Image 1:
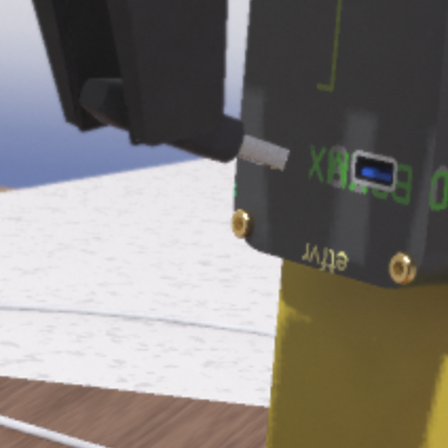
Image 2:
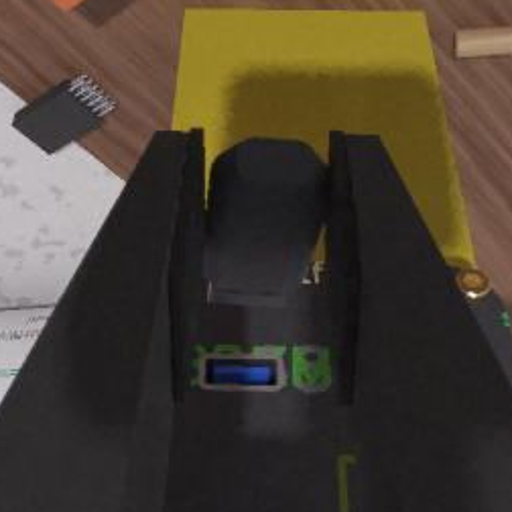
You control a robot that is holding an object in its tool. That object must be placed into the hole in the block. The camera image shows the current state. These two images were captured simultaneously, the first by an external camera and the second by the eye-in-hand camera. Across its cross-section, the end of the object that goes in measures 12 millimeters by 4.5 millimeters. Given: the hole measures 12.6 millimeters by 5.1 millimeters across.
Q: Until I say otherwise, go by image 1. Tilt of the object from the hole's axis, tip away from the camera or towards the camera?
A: towards

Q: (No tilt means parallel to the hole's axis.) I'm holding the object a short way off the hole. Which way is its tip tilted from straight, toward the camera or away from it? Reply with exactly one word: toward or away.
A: toward

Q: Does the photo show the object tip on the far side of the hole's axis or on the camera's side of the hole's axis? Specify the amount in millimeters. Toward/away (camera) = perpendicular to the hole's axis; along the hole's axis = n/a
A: 0.6 mm to the far side

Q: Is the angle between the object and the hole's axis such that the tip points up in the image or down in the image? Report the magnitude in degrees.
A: 17 deg down

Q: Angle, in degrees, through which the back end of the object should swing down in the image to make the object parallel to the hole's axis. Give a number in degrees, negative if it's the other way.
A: 17
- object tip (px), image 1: (271, 156)
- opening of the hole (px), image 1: (374, 170)
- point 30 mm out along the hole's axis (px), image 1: (260, 172)
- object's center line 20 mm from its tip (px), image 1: (190, 127)
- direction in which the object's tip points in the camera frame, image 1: [0.67, 0.29, 0.68]
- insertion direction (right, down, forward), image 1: [0.67, 0.00, 0.74]
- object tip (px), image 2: (247, 291)
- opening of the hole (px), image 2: (241, 371)
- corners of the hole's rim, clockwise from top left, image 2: (205, 358), (277, 359), (277, 385), (204, 384)
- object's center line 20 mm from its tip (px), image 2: (258, 238)
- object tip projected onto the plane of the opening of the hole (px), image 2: (247, 388)
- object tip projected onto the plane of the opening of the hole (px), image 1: (372, 155)
